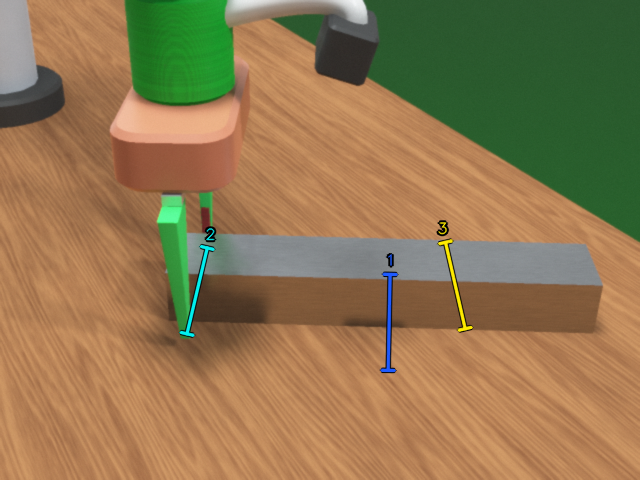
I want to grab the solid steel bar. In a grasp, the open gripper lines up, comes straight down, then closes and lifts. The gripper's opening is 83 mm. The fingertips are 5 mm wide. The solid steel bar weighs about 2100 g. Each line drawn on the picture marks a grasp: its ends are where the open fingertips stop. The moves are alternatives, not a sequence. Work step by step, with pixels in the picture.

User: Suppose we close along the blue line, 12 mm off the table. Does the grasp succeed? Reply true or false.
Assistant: Open fingertips: (388, 370) and (390, 274)
Way in: a finger hits the solid steel bar at (388, 246).
Answer: false

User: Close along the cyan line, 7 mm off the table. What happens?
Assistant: Open fingertips: (187, 333) and (207, 247)
Way in: clear.
The fingers overlap it by 23 mm from their tips.
Width at the pads: 40 mm
Once gripped, the pads press on it head-on.
Weight: about 2100 g
Center of mass: (380, 281), 98 mm horizontally from the middle of where it's gripped
That's more twist than the pads can resist.
Answer: It swings in the fingers, since they grip too far from its center of mass.
